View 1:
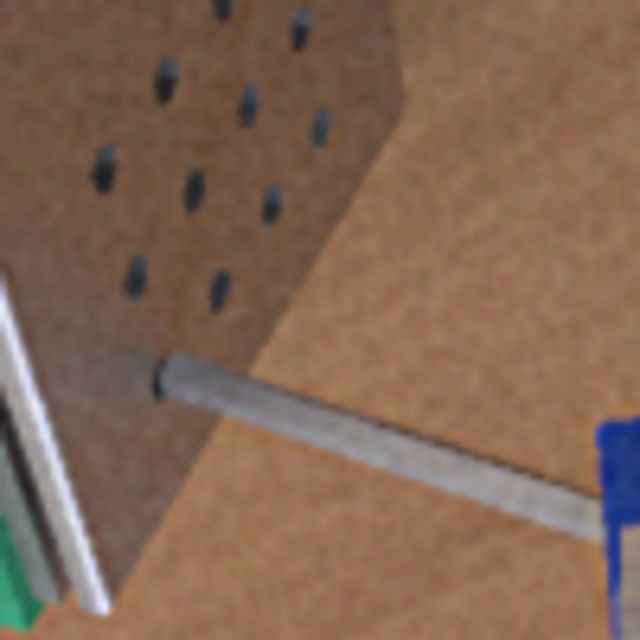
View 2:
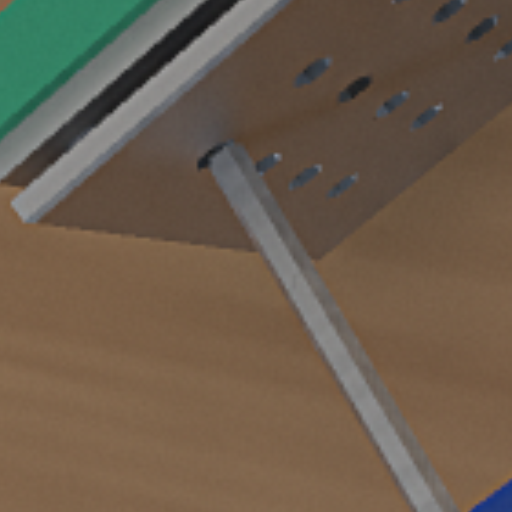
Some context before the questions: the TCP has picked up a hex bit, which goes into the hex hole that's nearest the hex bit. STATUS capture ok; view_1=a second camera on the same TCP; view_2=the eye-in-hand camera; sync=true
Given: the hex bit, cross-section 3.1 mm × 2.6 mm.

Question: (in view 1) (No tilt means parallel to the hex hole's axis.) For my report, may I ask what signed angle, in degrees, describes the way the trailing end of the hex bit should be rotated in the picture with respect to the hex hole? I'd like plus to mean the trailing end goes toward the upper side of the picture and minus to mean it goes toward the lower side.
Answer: +6°

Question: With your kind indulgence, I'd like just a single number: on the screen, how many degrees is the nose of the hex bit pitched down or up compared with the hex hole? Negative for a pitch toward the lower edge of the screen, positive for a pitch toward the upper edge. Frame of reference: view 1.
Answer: +6°

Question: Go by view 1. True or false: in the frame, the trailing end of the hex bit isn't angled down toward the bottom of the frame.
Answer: False
